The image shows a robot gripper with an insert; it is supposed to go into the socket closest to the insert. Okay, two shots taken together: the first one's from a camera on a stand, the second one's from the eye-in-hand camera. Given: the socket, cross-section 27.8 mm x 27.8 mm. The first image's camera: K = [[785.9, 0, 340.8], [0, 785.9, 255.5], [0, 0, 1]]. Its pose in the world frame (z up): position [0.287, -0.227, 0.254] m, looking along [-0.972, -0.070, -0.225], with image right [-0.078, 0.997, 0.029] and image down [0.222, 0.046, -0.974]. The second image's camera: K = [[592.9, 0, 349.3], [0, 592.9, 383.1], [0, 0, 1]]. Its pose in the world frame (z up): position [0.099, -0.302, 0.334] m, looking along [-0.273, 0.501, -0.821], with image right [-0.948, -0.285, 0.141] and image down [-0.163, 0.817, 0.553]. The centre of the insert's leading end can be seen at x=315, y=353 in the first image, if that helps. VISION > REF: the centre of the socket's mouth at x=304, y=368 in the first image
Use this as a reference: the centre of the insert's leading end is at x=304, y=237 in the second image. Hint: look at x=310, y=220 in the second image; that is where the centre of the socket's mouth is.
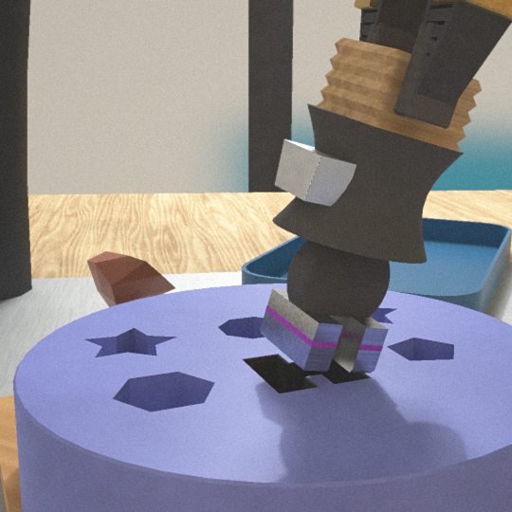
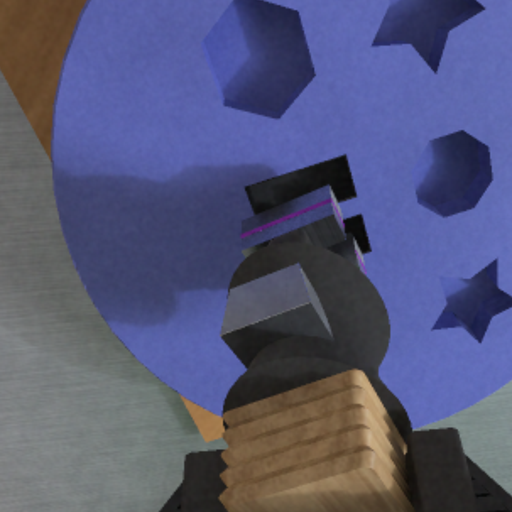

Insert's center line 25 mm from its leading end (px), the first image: x=341, y=273
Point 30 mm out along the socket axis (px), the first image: x=306, y=269
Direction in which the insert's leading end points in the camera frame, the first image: [-0.30, 0.93, 0.19]
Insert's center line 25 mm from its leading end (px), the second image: x=310, y=297
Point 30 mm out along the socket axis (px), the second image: x=321, y=261
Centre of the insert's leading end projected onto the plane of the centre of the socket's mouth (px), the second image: x=303, y=230
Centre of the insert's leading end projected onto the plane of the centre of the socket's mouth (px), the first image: x=315, y=370
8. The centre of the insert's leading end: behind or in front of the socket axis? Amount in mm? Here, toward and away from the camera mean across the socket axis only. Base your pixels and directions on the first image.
1.8 mm in front
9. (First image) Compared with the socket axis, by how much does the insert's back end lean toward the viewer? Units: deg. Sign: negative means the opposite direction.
-1
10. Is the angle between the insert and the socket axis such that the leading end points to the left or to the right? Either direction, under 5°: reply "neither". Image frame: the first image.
Left
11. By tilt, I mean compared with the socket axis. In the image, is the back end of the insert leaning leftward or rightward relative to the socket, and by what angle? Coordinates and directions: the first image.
Rightward, 16°
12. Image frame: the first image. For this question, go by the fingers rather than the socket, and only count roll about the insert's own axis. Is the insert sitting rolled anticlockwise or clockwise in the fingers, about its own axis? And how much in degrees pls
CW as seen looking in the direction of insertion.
20° anticlockwise
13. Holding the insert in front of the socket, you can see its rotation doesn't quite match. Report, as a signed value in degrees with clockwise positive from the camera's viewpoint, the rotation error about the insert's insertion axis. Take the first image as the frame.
-8 degrees
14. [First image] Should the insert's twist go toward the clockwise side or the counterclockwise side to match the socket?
clockwise
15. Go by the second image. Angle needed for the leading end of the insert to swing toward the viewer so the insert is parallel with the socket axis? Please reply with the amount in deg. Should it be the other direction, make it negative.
-15
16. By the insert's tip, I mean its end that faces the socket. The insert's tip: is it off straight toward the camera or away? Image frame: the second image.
Toward, by 15°.
